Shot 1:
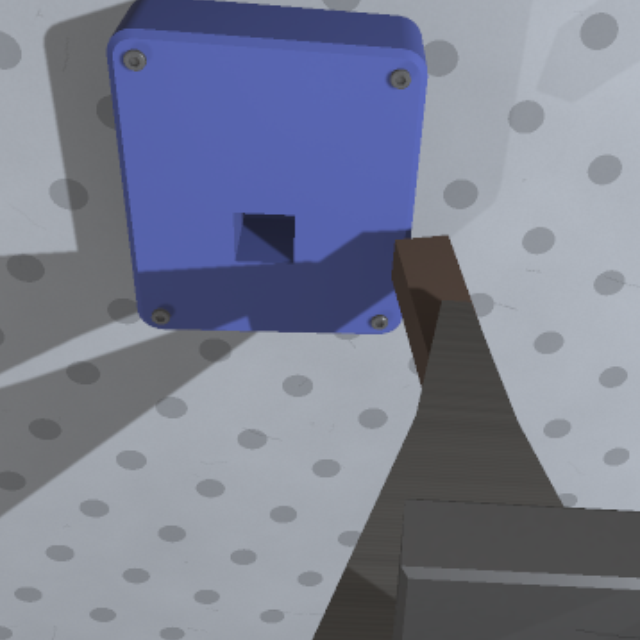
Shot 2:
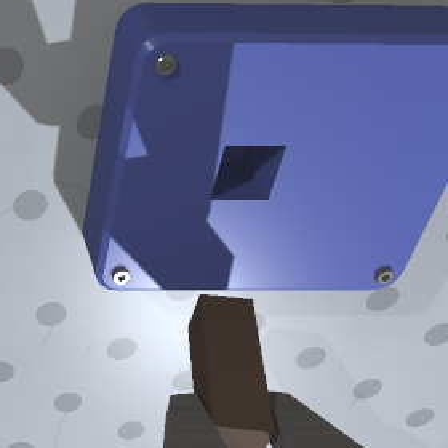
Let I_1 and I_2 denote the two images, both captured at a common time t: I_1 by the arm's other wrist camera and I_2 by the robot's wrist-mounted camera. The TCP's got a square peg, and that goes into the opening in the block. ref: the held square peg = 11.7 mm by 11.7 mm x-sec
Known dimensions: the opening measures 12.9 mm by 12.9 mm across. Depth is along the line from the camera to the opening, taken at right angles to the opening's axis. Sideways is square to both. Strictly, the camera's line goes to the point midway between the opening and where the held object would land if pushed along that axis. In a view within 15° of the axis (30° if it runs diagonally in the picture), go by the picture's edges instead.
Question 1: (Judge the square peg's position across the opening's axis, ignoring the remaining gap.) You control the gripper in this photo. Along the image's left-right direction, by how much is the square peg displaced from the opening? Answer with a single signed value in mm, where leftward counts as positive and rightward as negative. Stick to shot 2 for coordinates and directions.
+19.7 mm
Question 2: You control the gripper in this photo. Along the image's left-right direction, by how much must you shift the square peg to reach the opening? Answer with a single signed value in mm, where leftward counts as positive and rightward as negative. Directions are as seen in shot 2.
-19.7 mm
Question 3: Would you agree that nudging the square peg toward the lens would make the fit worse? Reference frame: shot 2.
No
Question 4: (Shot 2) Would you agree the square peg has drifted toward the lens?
No
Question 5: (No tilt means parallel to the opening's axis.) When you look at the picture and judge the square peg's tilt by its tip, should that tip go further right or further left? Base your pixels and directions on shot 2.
The tip should go further left.
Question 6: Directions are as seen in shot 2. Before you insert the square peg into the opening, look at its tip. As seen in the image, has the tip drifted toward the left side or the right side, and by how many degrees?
The right side, 14 degrees
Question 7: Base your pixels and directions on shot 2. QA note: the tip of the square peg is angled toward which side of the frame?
Right
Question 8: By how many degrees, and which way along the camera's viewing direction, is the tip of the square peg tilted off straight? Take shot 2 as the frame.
2° toward the camera
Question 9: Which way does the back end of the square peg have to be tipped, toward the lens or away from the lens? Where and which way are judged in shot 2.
Toward the lens
